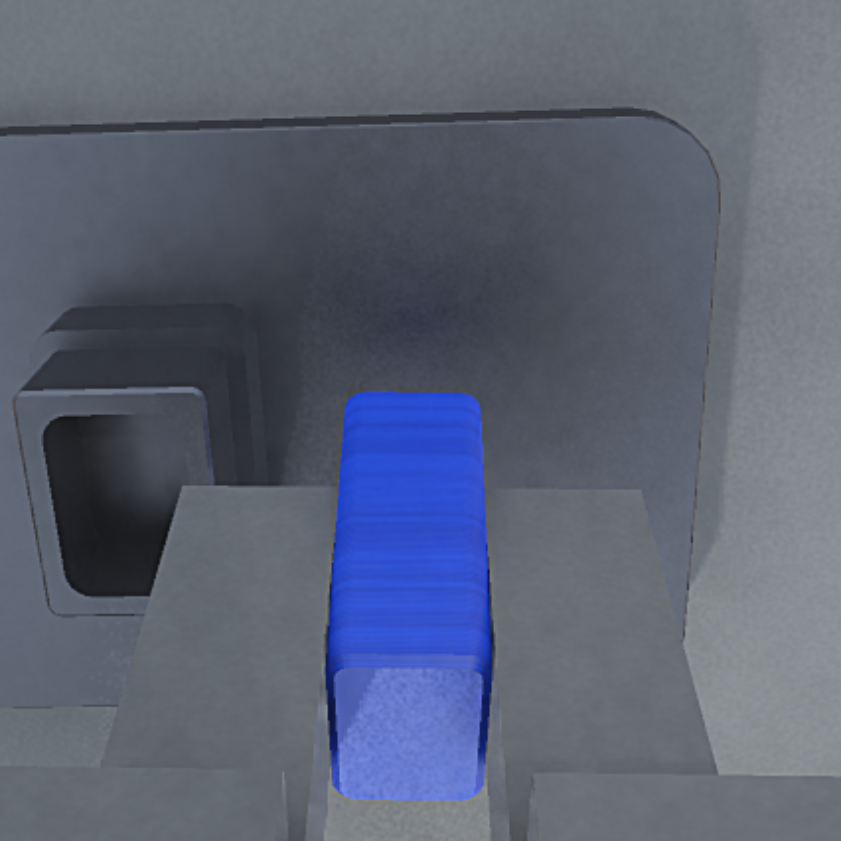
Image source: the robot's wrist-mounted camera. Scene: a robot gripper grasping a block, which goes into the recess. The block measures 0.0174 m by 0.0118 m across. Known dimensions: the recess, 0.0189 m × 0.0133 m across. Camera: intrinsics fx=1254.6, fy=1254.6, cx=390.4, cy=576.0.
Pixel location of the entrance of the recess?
[122, 508]
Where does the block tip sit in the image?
[412, 464]
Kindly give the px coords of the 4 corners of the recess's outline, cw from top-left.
[37, 416], [180, 413], [201, 595], [68, 597]
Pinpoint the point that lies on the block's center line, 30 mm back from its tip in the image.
[408, 729]
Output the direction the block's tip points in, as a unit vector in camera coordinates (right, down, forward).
[0.02, -0.72, 0.70]
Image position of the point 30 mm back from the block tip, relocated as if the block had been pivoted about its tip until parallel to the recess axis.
[408, 624]
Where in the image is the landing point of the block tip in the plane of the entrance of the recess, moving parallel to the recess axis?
[412, 453]
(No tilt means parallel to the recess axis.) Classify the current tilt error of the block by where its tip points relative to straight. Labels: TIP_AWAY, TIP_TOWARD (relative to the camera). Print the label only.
TIP_TOWARD
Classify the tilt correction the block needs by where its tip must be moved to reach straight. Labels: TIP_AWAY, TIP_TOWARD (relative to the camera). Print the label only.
TIP_AWAY
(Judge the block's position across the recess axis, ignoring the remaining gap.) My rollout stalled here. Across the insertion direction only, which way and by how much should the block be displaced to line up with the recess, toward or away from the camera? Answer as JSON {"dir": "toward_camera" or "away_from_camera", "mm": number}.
{"dir": "away_from_camera", "mm": 14.0}
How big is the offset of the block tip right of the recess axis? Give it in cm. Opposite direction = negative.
2.45
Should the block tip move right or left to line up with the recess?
Left
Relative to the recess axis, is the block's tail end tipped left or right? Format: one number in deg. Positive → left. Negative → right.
-6
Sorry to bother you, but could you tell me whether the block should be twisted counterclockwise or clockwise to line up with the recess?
Counterclockwise
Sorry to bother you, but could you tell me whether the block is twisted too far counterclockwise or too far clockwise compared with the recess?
Clockwise
